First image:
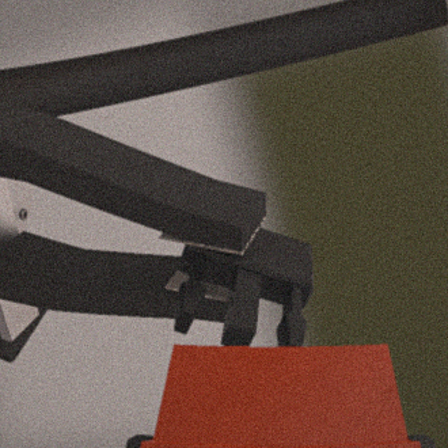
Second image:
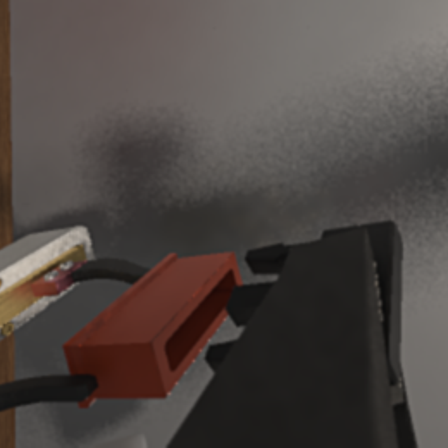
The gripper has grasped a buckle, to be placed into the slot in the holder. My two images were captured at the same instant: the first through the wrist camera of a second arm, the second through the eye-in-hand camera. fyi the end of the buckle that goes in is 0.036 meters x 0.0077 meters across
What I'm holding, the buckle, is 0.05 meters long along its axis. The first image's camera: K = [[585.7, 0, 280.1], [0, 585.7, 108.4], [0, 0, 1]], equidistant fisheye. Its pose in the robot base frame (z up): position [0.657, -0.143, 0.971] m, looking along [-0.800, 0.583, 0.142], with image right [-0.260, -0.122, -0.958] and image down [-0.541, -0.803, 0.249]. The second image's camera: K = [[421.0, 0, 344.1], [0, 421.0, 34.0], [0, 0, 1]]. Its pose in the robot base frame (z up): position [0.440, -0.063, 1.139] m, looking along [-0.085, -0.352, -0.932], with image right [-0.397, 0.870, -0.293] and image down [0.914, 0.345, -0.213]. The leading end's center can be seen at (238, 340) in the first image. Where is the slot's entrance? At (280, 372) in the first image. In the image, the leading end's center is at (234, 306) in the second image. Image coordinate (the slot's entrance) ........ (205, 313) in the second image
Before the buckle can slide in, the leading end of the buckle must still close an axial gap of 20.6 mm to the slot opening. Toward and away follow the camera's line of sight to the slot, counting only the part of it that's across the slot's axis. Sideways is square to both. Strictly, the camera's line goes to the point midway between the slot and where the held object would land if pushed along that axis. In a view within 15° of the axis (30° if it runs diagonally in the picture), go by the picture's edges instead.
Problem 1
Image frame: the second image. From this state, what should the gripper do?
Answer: Turn the buckle 21° clockwise, as seen from its rear end. Shift the buckle 1.5 mm down in the image and 14.0 mm farther from the camera. Then push it straight in.
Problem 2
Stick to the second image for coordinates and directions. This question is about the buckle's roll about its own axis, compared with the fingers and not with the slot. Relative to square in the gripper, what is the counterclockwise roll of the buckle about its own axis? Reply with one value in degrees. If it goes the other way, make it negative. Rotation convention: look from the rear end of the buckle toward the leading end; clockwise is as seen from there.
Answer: +21
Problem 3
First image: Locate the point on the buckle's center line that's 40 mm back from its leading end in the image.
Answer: (249, 254)
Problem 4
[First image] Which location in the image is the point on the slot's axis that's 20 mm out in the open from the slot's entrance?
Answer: (280, 315)
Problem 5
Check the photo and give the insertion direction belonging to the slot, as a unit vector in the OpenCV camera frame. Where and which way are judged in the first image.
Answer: [0.00, 0.34, -0.94]
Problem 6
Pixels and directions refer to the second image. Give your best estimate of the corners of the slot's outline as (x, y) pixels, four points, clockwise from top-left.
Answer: (232, 266), (238, 290), (171, 375), (163, 344)
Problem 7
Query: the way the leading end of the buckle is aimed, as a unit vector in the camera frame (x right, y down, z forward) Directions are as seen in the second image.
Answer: [-0.93, 0.25, 0.26]
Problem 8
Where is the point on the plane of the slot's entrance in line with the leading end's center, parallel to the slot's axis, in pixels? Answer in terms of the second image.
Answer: (177, 310)
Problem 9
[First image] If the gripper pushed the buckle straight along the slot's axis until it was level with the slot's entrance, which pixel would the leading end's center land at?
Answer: (232, 399)
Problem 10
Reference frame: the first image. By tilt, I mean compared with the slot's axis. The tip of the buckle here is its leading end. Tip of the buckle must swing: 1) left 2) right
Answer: 2
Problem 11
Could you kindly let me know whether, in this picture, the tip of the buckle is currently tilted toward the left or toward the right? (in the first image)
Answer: The tip is tilted toward the left.
